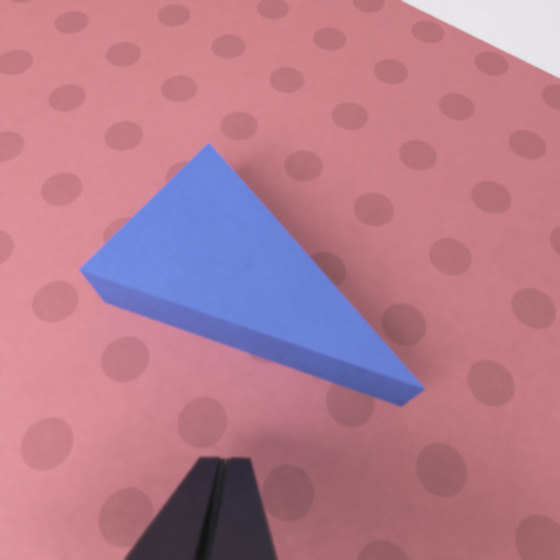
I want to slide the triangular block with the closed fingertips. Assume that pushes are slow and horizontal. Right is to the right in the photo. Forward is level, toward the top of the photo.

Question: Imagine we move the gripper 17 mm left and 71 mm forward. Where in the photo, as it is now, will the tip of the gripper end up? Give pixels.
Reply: [180, 219]

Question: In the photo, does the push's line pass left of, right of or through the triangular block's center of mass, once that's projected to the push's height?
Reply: Left of it

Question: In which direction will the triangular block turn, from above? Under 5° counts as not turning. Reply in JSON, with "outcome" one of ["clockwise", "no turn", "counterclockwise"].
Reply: {"outcome": "clockwise"}
